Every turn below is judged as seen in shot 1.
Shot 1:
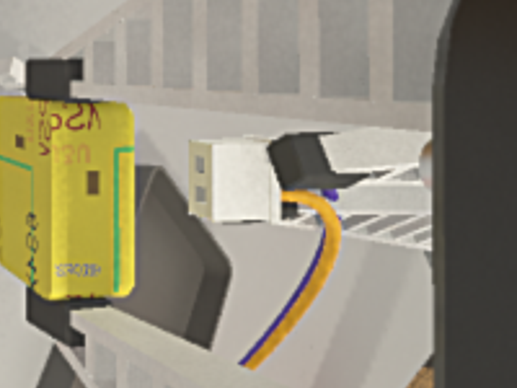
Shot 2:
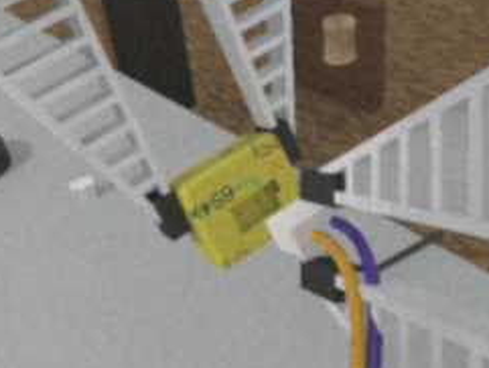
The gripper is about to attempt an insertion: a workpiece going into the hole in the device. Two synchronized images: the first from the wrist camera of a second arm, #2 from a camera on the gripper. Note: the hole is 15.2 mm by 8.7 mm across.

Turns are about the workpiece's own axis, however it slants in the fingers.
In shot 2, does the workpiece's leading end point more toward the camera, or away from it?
away
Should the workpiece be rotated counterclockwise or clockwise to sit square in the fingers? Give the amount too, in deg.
counterclockwise, 29°
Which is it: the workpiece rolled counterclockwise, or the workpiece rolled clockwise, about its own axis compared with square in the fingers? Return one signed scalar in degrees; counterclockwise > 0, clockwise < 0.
-29
